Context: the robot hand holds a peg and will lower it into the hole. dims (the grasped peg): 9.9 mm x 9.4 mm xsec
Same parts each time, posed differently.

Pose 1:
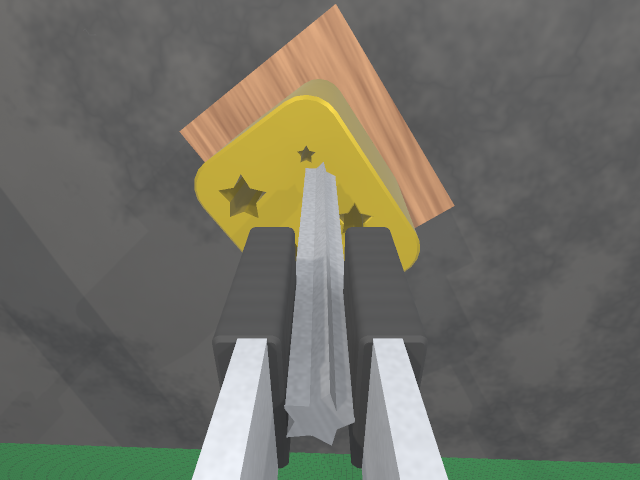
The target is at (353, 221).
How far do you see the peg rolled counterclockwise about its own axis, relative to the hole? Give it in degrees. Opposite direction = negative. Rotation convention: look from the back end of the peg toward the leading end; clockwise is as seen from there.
-15

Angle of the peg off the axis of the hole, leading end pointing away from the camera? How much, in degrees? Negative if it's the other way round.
-2

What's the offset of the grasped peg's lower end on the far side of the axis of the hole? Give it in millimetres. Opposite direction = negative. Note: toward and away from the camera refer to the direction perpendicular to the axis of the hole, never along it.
-18.5

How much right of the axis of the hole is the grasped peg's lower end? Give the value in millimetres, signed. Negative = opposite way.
-12.6

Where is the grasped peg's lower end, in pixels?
(319, 176)

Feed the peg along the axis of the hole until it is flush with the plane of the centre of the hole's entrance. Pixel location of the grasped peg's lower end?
(320, 169)

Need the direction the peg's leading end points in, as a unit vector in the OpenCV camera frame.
[0.00, -0.48, 0.88]

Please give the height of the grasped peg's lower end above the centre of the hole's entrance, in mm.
7.8 mm

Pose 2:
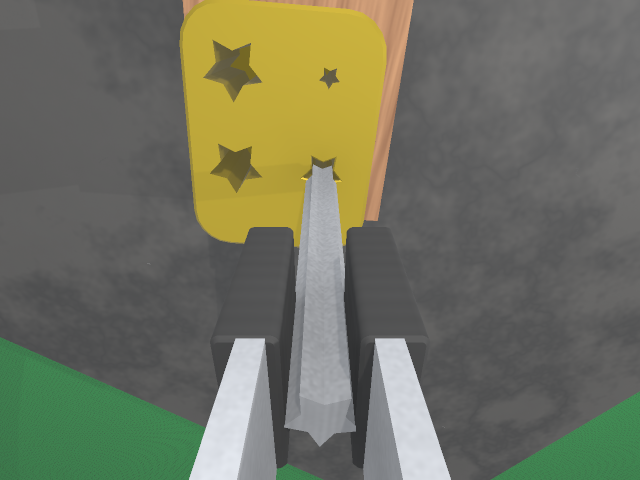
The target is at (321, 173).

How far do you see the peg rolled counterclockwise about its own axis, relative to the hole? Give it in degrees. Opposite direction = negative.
0

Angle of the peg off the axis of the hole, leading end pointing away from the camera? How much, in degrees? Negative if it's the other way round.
0

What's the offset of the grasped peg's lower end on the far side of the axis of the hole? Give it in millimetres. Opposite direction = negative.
0.4

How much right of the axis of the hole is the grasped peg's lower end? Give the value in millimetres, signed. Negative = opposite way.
-0.2

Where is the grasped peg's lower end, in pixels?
(321, 177)

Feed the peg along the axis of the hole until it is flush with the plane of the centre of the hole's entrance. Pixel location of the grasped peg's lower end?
(321, 174)

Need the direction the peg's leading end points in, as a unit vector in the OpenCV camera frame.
[0.00, -0.48, 0.88]

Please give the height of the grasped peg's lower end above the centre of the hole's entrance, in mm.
2.6 mm

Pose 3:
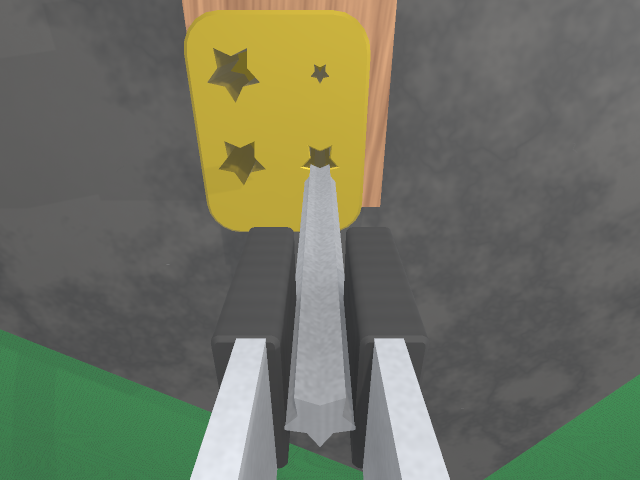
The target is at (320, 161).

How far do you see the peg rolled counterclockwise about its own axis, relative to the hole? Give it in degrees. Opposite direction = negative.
0

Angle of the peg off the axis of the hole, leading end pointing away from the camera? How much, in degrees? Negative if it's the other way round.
0

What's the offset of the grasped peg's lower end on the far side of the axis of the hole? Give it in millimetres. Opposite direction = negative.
0.0

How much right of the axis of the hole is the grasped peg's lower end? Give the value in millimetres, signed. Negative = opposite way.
0.0

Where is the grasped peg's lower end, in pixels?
(320, 176)

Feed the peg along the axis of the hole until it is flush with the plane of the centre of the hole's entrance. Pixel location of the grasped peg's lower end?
(320, 161)

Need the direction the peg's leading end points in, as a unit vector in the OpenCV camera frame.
[0.00, -0.48, 0.88]

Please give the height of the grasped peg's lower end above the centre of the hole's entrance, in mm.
16.0 mm

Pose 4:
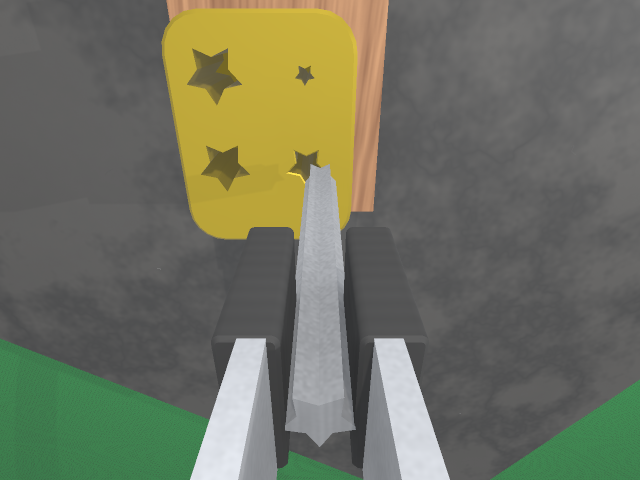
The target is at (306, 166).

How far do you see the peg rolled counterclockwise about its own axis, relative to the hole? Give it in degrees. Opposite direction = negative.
1

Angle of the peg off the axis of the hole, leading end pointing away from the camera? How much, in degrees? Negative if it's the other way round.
0

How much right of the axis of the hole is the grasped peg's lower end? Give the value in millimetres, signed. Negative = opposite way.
4.9

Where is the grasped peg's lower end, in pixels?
(320, 176)

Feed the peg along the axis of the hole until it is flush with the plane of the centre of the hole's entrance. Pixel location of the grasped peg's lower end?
(320, 167)

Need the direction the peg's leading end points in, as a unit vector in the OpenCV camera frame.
[0.00, -0.48, 0.88]

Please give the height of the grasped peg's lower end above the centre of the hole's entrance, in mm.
9.6 mm
